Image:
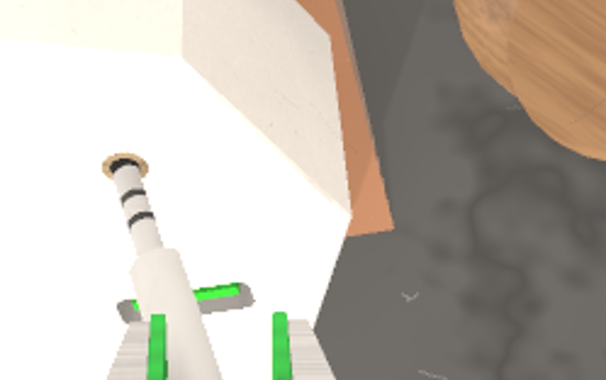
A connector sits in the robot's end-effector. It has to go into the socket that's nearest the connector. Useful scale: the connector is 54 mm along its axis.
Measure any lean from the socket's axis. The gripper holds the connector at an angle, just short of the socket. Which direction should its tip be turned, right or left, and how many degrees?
Right, 19 degrees
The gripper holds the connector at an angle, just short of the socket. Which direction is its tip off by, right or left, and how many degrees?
Left, 19 degrees
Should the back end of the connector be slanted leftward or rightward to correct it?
It should be slanted leftward.
